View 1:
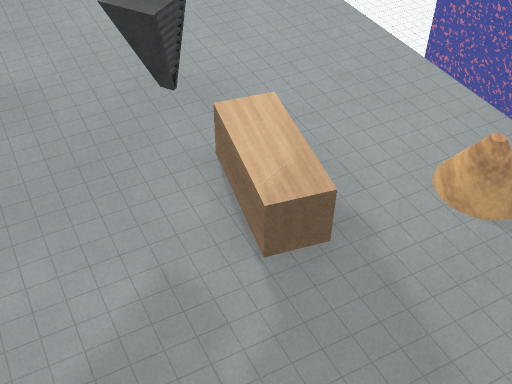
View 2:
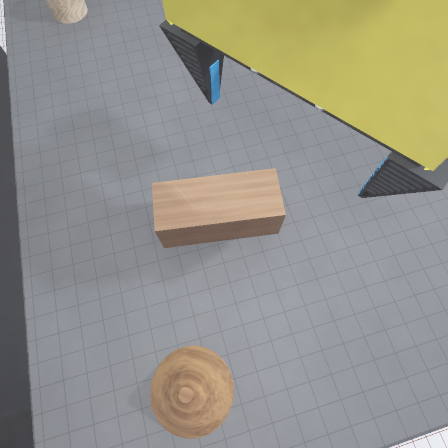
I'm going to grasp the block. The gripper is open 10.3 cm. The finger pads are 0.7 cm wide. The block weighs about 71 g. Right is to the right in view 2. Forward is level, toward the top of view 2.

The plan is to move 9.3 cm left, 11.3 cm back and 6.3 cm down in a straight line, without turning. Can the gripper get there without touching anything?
No
